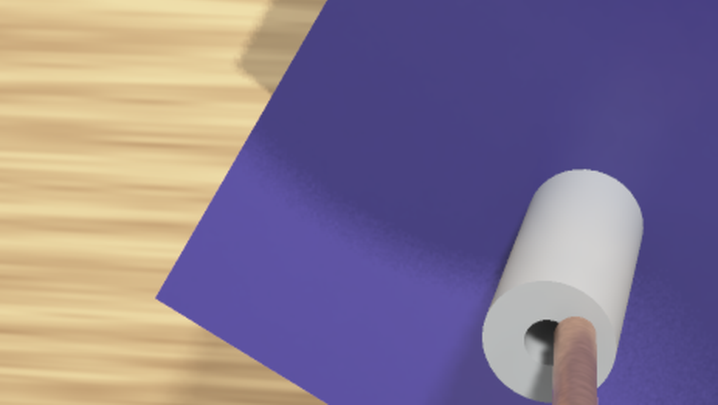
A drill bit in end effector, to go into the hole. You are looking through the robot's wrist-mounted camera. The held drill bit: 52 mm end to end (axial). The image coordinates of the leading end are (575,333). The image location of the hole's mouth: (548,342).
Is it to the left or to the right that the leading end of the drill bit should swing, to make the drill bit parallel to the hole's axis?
Right

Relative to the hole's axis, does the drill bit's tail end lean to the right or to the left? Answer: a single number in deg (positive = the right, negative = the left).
+7

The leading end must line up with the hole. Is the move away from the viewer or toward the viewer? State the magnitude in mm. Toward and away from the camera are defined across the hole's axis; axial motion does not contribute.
1.5 mm away

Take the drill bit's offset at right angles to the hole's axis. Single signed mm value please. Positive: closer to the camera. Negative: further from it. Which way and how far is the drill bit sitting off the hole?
1.5

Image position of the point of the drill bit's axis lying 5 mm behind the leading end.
(575,369)

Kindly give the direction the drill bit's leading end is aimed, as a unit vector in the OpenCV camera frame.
[0.03, -0.29, 0.96]

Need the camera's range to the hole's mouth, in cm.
12.5 cm

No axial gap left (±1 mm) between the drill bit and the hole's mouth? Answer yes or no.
Yes

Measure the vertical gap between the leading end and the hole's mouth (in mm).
0.3

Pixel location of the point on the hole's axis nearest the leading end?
(548,344)

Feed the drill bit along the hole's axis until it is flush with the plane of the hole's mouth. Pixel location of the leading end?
(575,331)
